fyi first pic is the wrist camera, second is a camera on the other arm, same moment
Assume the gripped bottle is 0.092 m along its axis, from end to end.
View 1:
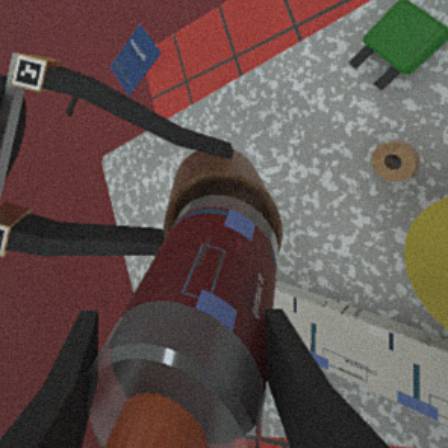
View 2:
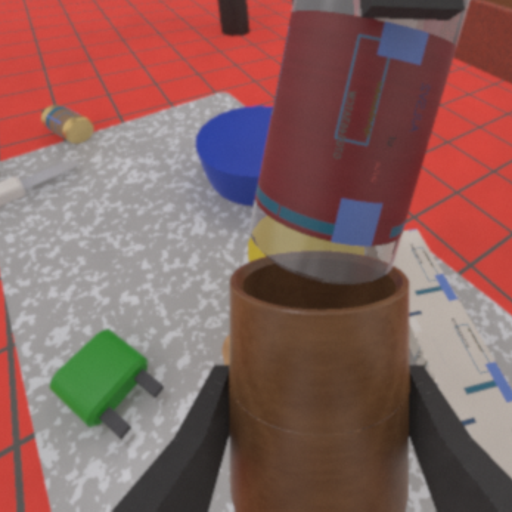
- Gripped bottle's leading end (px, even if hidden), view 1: (224, 241)
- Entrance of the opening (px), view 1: (222, 231)
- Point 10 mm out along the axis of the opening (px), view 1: (223, 241)
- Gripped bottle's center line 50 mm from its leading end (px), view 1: (195, 333)
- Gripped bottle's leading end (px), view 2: (320, 245)
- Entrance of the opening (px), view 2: (318, 274)
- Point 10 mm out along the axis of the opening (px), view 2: (318, 241)
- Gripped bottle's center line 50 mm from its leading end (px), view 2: (358, 83)
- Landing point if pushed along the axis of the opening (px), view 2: (320, 273)
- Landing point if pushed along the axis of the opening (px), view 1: (223, 232)
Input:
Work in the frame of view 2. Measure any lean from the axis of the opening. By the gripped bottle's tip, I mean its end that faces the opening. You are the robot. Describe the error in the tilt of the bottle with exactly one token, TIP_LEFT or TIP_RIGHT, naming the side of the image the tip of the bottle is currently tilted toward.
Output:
TIP_LEFT
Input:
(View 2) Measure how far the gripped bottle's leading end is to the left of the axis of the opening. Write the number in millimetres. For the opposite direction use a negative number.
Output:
-0.4
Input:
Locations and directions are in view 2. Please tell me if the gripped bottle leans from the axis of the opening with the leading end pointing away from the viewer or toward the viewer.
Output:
Away
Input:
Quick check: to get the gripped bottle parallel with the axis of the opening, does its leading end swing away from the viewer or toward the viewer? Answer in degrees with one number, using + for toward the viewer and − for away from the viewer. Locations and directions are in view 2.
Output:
+11
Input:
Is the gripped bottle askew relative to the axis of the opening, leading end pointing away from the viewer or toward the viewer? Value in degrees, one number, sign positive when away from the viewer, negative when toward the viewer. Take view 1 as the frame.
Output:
-7
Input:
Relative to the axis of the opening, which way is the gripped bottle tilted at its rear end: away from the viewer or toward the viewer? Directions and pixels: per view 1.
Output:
Away
